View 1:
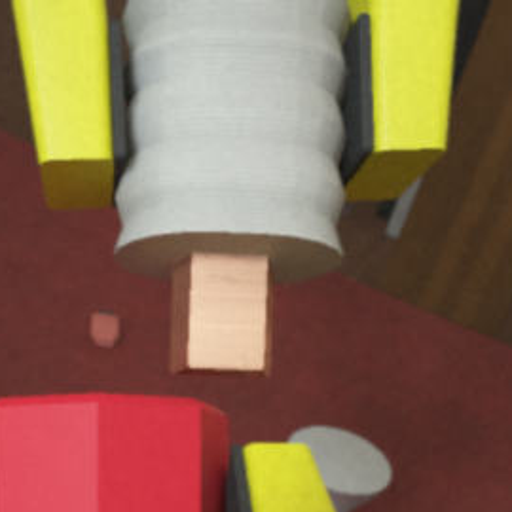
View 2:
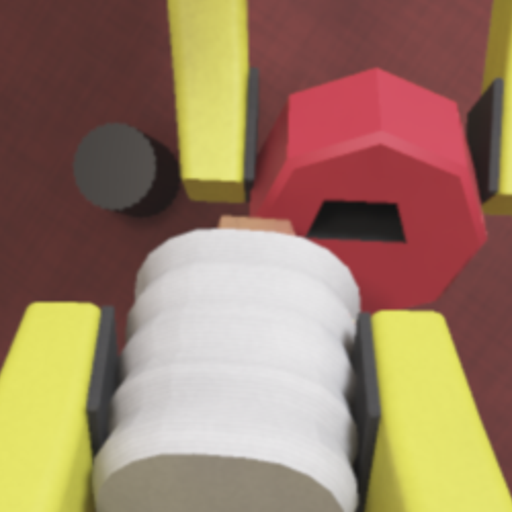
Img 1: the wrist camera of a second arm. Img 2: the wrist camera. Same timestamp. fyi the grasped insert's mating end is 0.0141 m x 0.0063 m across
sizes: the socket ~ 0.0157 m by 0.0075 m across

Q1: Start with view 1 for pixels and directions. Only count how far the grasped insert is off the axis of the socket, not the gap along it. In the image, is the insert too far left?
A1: No
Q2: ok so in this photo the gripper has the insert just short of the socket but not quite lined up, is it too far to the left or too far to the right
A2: too far to the right
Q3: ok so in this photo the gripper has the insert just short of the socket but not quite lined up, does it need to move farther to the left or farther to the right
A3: farther to the left
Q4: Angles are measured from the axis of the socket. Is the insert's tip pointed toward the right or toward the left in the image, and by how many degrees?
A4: Toward the left, 2°
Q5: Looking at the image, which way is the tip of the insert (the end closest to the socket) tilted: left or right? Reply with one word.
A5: left
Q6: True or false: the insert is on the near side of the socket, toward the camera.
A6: False
